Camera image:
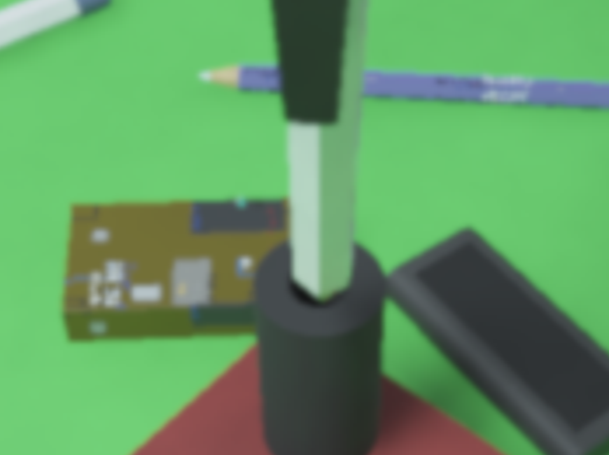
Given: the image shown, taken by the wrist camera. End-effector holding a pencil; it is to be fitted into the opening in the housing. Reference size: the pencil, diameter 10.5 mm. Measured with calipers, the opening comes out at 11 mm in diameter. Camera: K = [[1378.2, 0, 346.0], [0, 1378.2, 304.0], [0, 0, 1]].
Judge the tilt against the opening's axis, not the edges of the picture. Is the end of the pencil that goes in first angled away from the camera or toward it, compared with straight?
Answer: away

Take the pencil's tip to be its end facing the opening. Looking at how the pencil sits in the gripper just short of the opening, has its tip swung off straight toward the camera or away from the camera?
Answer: Its tip has swung 18° away from the camera.

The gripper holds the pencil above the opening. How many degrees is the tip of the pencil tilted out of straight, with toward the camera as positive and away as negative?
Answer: -18°

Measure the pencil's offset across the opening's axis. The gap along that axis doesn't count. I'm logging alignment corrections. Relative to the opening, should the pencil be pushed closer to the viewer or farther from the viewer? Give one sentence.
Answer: It should be pushed farther from the viewer.

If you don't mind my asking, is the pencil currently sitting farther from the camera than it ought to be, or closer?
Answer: closer
